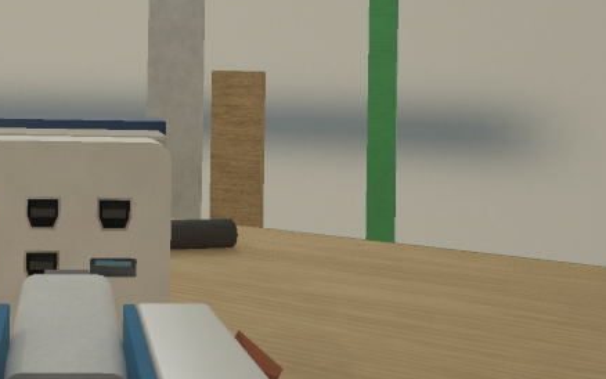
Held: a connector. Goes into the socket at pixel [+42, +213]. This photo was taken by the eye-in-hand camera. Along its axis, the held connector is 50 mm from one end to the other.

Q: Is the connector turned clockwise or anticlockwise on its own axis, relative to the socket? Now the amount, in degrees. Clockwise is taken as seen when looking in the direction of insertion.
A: 0°
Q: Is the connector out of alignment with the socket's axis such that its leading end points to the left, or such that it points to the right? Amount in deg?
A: 0°
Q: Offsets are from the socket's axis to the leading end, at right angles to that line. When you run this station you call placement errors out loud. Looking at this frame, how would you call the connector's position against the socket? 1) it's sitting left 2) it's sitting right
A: 2
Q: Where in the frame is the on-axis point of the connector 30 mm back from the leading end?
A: (66, 355)
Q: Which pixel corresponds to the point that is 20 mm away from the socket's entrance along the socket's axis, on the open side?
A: (39, 229)
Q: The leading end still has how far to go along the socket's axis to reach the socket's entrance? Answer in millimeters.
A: Can't tell exactly when looking along the axis: about 61 to 81 mm. A look from the side would settle it.
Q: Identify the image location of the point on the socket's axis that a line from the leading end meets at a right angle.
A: (28, 284)
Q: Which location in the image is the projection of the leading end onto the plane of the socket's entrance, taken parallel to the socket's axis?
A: (67, 216)
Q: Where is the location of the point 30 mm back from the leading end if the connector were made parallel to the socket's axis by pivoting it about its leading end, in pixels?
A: (66, 355)
